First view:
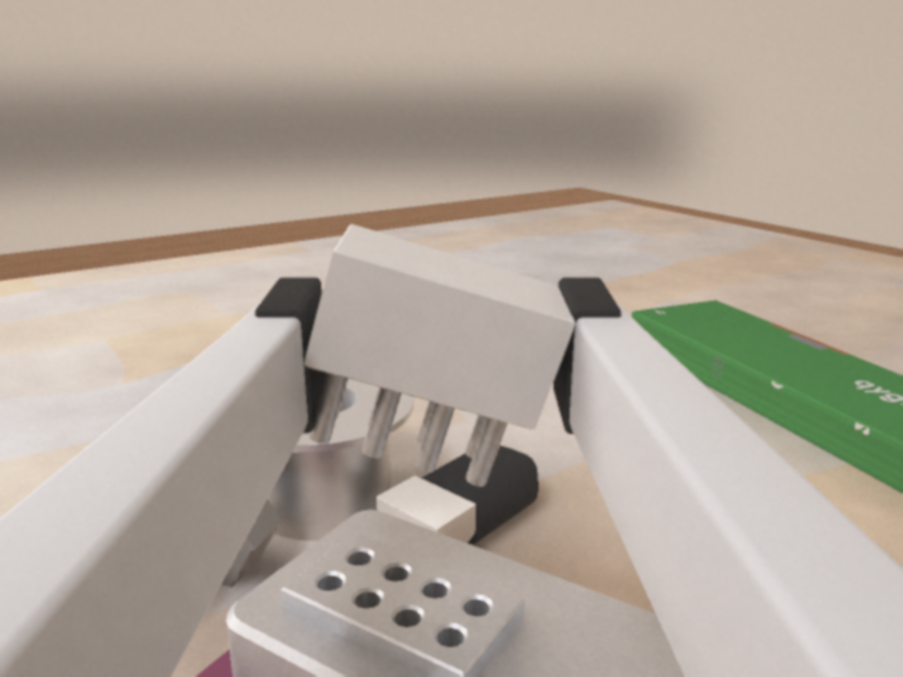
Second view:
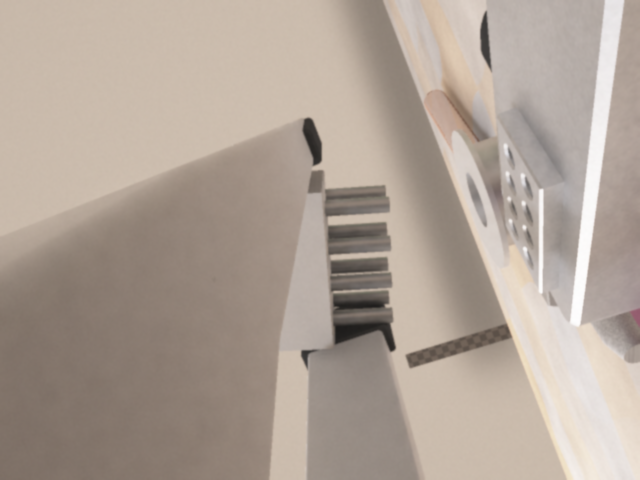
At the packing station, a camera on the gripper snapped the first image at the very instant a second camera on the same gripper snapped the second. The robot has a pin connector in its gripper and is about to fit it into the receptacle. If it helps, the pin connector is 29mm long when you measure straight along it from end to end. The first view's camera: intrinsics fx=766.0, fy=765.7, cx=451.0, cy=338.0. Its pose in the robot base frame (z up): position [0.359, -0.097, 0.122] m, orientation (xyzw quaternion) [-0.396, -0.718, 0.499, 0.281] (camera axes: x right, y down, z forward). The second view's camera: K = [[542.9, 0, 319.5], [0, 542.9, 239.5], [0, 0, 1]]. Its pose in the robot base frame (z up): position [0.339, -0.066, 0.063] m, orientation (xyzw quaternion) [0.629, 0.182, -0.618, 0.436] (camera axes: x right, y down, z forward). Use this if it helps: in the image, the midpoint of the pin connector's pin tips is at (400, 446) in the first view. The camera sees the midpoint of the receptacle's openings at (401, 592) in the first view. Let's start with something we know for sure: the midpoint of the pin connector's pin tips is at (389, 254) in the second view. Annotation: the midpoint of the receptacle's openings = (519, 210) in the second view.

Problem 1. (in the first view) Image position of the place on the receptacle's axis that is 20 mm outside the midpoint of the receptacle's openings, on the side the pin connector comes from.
(400, 487)

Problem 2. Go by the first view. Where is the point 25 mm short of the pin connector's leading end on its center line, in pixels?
(447, 296)

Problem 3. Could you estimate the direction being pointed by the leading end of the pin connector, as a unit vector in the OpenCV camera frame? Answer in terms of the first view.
[-0.29, 0.90, 0.33]

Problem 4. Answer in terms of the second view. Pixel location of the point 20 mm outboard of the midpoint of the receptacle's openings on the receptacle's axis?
(422, 243)

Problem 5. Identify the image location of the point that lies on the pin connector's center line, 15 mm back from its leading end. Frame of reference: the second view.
(316, 258)

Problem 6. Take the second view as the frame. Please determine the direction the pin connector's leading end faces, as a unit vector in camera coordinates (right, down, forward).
[1.00, -0.06, -0.05]

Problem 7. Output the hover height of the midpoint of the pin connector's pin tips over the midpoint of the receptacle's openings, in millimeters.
27.2 mm

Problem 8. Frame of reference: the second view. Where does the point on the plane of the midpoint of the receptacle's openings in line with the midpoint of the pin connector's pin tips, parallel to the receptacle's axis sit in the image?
(519, 210)

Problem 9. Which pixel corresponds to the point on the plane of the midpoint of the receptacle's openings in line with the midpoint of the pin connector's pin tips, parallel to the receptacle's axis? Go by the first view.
(402, 593)

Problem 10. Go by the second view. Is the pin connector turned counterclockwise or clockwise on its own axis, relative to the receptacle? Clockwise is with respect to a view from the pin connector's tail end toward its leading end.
Counterclockwise

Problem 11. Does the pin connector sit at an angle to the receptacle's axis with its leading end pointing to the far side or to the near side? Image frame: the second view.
Far side

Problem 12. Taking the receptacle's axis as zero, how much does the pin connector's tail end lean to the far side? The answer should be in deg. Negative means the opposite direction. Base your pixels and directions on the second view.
-7

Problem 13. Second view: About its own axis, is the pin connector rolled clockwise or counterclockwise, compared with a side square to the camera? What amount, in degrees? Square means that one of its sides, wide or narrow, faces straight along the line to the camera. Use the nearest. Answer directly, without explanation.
Clockwise, 23 degrees

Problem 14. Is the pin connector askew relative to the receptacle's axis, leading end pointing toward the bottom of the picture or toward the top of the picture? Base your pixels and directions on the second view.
Down

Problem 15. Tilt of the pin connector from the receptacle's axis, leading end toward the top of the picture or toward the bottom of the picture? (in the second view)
Down
